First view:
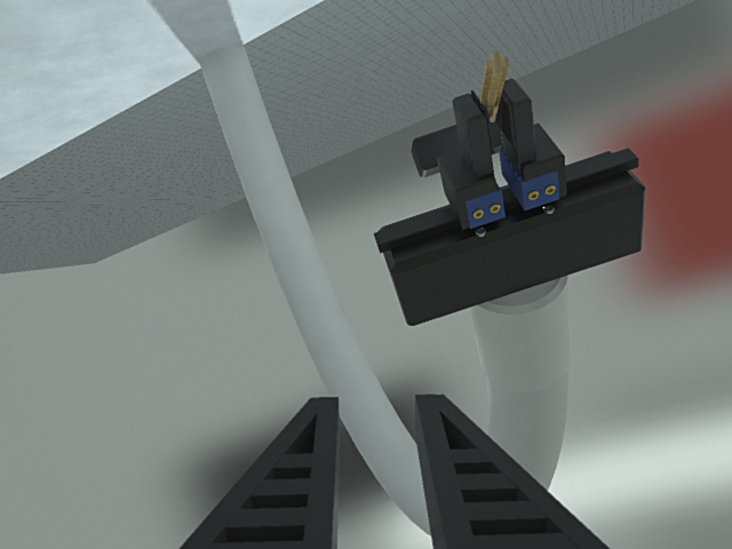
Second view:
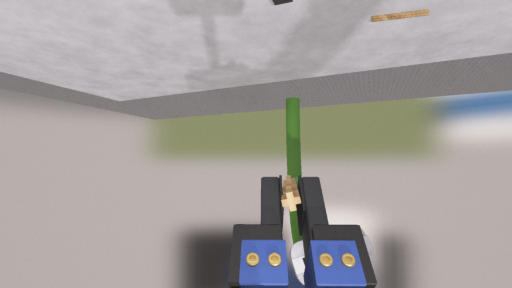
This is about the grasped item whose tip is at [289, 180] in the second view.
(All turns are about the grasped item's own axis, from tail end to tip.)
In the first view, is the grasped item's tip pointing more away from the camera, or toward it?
Toward
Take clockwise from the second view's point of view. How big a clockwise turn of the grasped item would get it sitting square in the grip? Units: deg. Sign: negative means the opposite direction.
12
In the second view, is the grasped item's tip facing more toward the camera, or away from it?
Away
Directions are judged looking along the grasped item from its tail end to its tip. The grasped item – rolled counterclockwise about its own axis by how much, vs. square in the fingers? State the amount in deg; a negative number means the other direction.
12
